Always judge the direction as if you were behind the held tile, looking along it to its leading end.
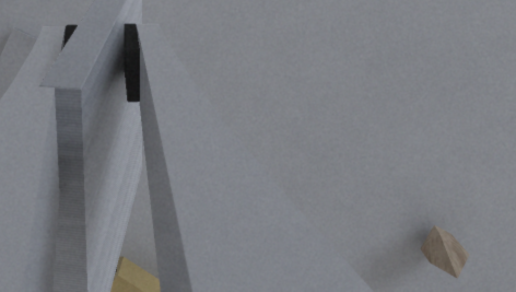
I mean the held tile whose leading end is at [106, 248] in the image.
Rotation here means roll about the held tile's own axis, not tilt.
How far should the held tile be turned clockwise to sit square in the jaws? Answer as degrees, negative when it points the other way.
-11.4
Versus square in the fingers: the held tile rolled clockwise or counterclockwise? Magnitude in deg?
clockwise, 11.4°
